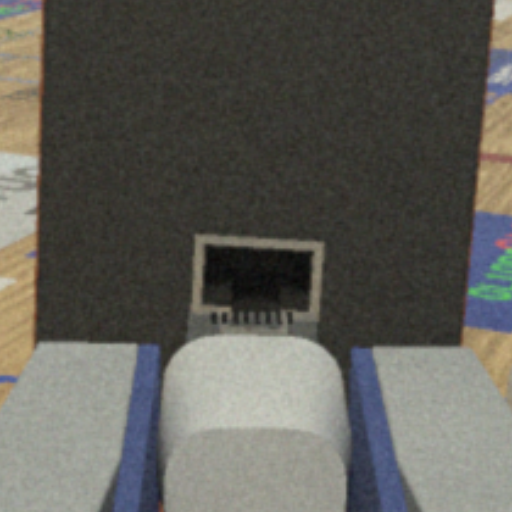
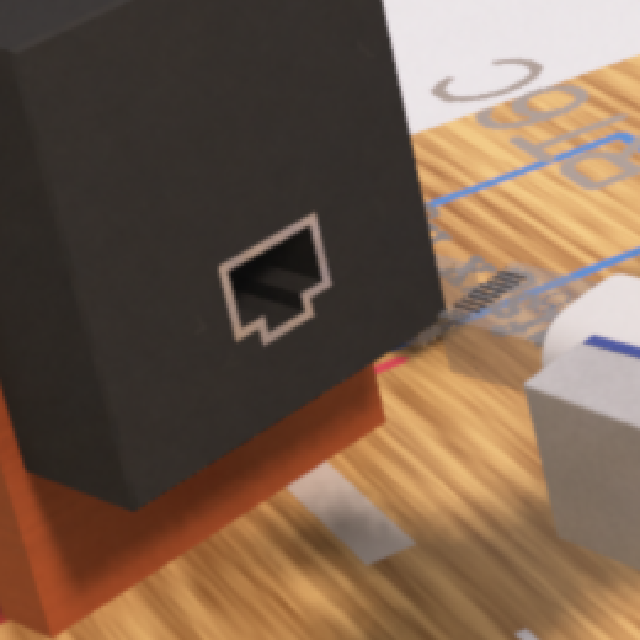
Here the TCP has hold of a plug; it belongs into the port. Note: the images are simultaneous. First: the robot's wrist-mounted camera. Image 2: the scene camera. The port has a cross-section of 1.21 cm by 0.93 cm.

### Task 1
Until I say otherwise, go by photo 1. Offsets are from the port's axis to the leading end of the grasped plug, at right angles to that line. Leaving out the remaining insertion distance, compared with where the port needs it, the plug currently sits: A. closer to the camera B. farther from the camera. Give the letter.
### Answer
A

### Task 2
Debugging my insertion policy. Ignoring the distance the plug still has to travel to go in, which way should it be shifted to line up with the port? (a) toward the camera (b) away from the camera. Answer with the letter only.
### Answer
b

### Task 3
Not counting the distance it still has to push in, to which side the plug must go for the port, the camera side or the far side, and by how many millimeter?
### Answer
To the far side, 3 mm.

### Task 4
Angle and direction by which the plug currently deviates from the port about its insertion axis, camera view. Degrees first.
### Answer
2° counterclockwise

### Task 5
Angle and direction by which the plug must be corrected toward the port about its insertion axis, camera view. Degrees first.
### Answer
2° clockwise
